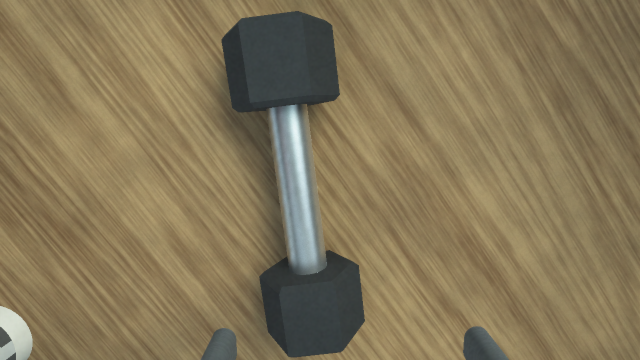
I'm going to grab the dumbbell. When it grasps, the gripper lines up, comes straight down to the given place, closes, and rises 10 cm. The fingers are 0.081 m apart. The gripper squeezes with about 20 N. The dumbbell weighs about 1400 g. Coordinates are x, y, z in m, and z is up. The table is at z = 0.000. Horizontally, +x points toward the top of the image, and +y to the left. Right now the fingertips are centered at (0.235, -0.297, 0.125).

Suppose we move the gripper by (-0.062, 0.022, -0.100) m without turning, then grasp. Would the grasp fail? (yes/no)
yes

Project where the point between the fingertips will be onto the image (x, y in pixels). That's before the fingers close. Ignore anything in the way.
(302, 335)
